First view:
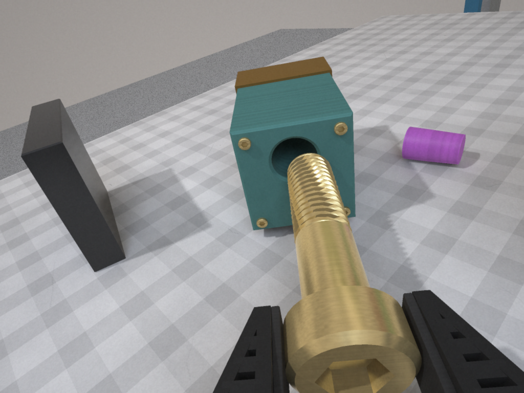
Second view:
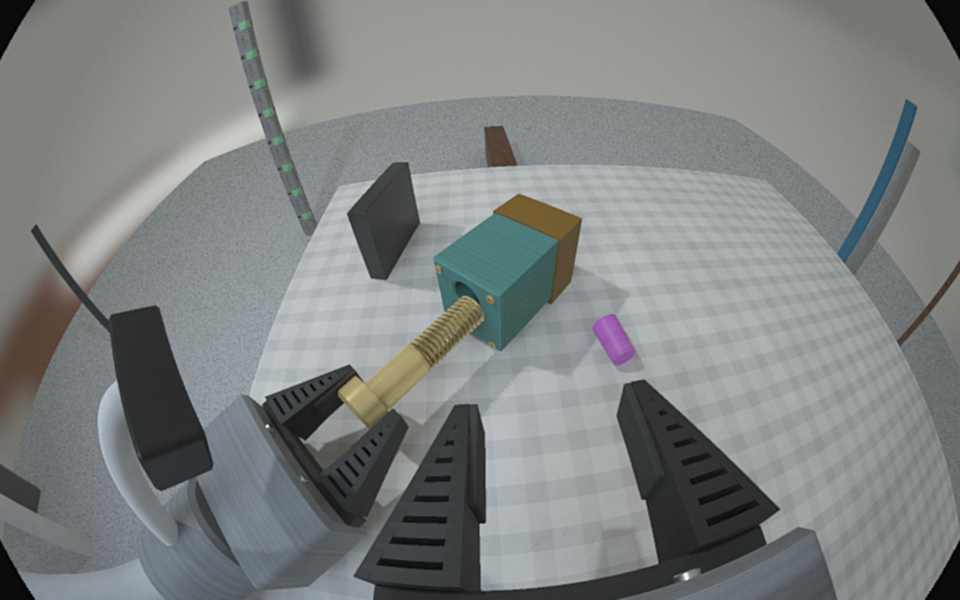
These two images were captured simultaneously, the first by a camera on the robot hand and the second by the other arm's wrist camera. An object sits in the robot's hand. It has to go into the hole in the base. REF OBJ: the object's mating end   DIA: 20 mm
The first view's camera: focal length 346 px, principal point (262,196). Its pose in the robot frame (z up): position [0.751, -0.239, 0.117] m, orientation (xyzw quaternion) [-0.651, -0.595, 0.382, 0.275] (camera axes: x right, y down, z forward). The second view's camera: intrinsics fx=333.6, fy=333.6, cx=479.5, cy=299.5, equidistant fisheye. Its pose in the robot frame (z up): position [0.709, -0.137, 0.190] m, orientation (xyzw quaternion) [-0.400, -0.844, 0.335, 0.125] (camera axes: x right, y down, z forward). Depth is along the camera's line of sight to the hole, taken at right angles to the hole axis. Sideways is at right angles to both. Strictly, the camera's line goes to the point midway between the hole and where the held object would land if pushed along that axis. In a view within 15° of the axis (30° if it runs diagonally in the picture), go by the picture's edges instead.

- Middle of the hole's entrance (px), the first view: (294,160)
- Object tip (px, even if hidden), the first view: (308,171)
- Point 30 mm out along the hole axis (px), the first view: (301,199)
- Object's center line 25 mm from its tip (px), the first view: (315,204)
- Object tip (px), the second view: (473,308)
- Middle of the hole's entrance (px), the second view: (465,296)
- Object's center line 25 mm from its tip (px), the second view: (444,334)
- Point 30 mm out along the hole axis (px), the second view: (430,328)
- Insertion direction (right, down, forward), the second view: [0.65, -0.59, 0.48]
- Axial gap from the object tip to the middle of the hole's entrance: 0.2 mm
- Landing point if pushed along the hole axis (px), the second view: (473,308)
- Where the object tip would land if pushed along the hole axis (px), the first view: (308,171)
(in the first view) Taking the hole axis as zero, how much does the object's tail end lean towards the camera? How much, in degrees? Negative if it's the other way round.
0
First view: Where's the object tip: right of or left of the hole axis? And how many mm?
5.0 mm right
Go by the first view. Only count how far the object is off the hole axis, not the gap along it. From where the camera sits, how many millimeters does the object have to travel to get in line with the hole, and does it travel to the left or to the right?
5.0 mm, to the left
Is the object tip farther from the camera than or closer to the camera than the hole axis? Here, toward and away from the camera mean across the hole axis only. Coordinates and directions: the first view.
Farther
